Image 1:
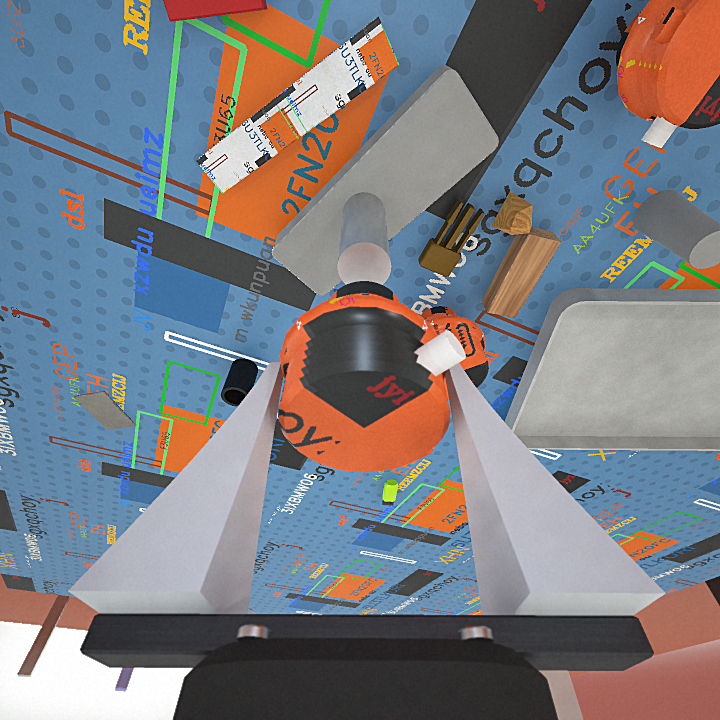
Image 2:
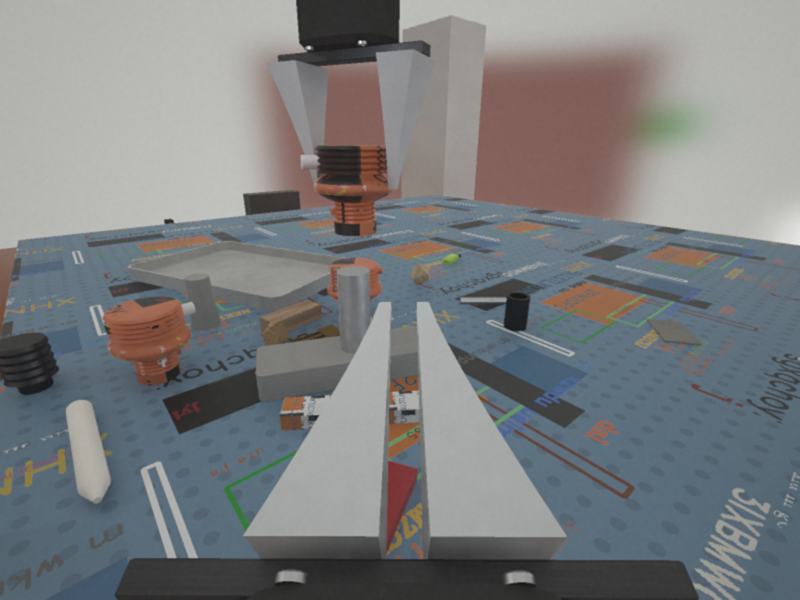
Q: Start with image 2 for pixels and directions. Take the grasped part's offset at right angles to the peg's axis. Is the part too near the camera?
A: No

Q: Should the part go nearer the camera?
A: Yes

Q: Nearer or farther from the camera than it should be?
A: farther

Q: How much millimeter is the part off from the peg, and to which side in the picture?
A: 2.8 mm to the right

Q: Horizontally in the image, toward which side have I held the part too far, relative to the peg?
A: The right.

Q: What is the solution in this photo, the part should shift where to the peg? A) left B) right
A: A
